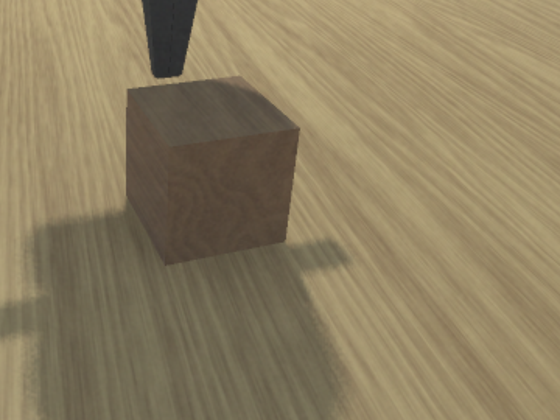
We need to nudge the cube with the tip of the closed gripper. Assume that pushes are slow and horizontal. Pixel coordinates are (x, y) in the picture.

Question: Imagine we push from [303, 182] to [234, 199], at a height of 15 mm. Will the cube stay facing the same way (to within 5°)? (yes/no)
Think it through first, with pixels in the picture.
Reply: In the picture, it goes mostly left.
The center of mass is at [205, 164]. Projected to the push's height, it's at [203, 187].
The push's line passes below the center of mass.
Pushing left, below the center of mass, turns it clockwise.
Answer: no
